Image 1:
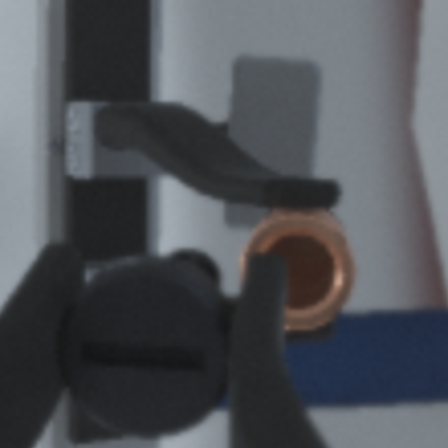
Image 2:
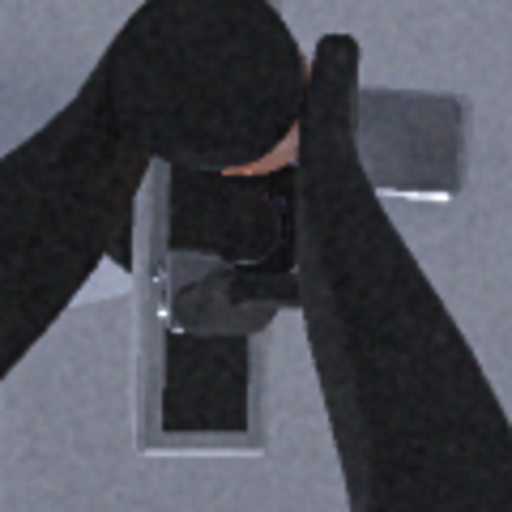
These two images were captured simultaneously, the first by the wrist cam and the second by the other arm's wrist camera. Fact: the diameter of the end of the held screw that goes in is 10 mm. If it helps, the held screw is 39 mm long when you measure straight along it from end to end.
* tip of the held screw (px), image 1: (189, 280)
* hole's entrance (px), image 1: (297, 273)
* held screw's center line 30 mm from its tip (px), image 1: (157, 333)
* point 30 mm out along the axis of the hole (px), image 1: (292, 310)
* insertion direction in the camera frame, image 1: [0.09, -0.18, 0.98]
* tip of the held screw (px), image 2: (242, 227)
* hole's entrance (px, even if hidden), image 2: (251, 102)
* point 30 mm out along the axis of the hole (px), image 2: (279, 119)
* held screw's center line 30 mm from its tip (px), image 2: (262, 216)
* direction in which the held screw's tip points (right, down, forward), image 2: [-0.05, -0.09, -0.99]
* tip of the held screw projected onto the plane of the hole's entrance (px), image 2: (236, 229)
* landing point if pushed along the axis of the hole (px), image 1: (193, 276)

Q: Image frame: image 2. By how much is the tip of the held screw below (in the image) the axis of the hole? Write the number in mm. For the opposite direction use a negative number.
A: 15.2

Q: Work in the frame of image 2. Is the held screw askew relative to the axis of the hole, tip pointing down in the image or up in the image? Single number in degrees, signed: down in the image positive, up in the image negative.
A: 1

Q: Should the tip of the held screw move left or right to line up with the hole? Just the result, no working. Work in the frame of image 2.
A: right

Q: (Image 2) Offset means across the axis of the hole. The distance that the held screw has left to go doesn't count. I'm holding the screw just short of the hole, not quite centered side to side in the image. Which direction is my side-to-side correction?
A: Rightward.

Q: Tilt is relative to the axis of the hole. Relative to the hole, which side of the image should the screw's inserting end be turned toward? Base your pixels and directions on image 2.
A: Left

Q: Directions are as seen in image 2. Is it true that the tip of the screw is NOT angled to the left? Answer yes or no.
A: yes

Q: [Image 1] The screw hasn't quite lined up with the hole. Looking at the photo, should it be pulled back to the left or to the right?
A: It should be pulled back to the right.

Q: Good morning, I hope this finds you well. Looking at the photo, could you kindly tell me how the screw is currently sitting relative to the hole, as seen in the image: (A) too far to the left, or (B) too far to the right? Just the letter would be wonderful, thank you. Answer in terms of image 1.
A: A
